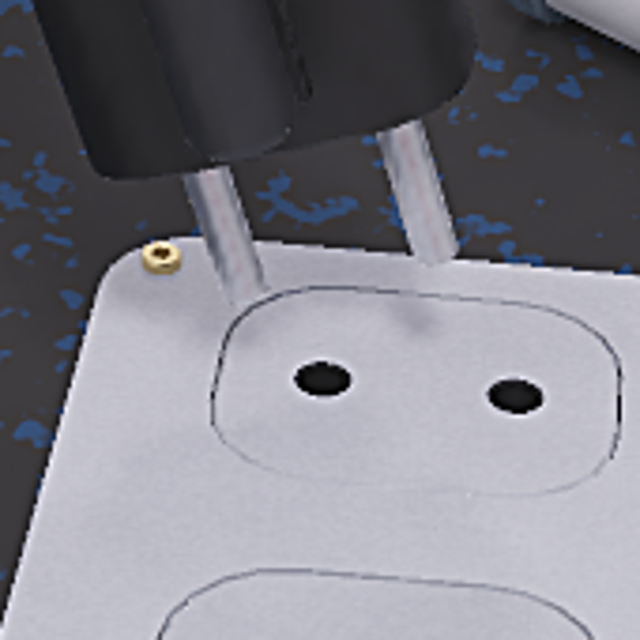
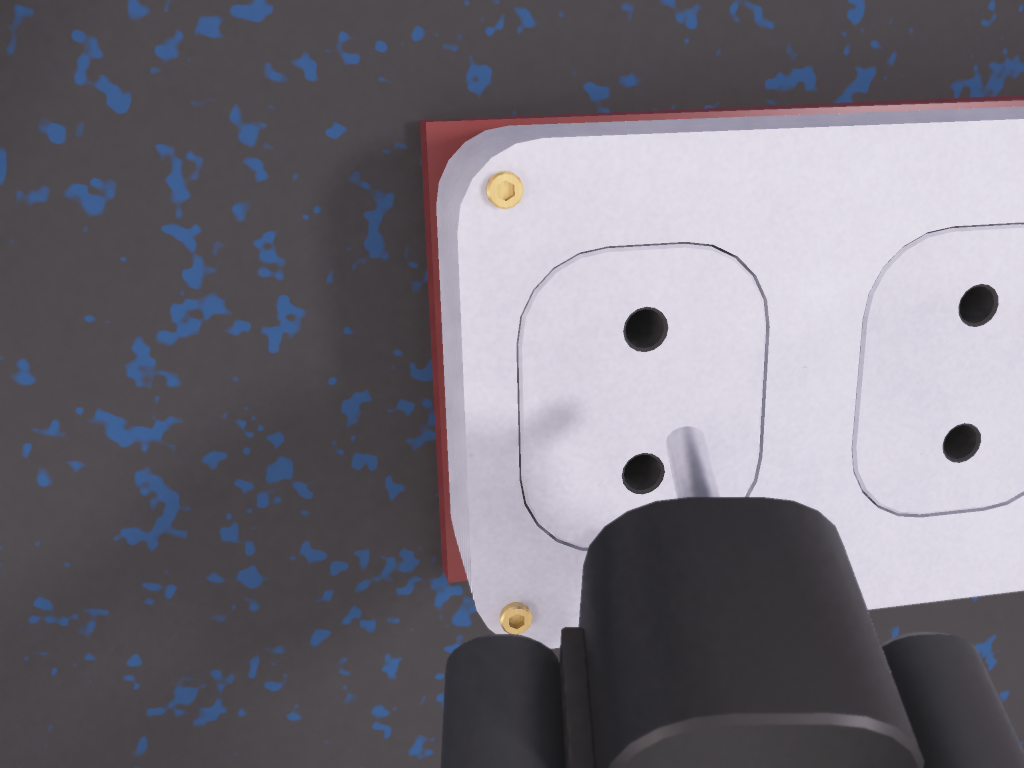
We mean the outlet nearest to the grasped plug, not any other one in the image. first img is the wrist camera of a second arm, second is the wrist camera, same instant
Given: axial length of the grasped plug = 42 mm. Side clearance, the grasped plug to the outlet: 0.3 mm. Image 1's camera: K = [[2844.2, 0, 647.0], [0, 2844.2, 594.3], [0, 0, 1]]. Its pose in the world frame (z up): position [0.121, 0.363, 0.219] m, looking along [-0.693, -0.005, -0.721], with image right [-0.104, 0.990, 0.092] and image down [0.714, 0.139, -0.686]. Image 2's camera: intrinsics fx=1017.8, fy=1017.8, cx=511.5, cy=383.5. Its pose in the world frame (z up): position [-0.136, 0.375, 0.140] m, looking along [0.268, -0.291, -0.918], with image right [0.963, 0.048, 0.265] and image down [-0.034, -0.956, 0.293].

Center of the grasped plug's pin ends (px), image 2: (675, 501)
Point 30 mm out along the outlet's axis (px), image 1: (433, 127)
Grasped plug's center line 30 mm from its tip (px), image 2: (721, 728)
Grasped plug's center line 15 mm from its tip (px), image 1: (296, 134)
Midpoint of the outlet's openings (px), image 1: (419, 387)
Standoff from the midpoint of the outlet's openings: 12 mm
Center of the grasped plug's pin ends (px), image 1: (342, 278)
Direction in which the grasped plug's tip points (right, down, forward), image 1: [0.23, 0.83, 0.50]
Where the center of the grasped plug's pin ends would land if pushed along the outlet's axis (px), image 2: (643, 461)

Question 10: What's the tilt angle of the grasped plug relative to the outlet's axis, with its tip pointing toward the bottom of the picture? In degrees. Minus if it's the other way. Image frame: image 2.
-19
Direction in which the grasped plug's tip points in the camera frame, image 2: [-0.01, -0.60, 0.80]

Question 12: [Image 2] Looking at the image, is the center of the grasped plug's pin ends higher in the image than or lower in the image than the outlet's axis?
Lower
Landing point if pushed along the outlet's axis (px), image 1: (339, 380)
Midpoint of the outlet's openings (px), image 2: (644, 403)

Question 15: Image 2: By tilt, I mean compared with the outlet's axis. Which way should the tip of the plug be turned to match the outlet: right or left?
Left

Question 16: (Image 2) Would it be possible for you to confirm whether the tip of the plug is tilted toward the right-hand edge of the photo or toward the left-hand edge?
It is tilted toward the right-hand edge.

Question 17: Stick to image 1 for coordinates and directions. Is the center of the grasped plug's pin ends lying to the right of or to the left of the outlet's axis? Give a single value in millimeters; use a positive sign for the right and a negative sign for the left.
-8

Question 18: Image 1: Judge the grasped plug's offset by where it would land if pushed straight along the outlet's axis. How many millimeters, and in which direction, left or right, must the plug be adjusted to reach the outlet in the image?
8 mm, right

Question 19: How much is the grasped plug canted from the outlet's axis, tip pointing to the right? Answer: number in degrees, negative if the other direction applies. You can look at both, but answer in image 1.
18

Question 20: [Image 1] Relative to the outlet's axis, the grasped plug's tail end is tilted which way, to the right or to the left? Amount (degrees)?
Left, 18°
